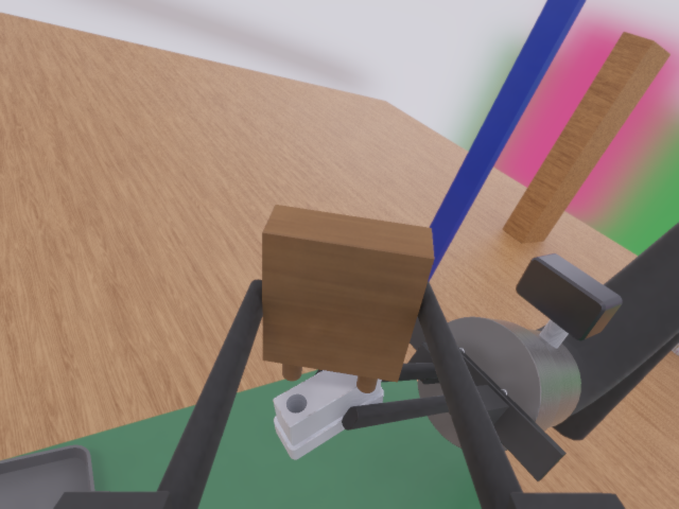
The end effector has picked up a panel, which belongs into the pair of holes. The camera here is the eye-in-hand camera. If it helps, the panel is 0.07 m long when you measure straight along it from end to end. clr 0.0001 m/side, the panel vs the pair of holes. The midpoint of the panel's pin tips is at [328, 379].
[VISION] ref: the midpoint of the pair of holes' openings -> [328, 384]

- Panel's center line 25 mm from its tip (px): [335, 335]
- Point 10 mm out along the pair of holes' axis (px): [328, 370]
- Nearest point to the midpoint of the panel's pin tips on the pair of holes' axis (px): [328, 379]
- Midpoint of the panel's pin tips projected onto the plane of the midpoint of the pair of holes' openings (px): [329, 384]
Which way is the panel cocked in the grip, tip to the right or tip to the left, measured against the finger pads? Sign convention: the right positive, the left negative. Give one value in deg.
-6
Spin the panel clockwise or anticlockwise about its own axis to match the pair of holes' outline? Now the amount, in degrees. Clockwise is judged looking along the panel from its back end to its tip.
40 degrees anticlockwise
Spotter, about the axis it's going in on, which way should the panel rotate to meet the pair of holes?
Counterclockwise
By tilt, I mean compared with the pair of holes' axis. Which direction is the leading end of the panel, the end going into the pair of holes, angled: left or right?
left
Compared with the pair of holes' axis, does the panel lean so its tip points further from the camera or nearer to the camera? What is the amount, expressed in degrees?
5 degrees nearer
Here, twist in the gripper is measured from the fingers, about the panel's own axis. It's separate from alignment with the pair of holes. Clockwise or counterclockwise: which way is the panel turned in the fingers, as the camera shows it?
clockwise
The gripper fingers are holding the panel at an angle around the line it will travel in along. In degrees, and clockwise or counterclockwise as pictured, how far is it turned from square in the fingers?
6 degrees, clockwise
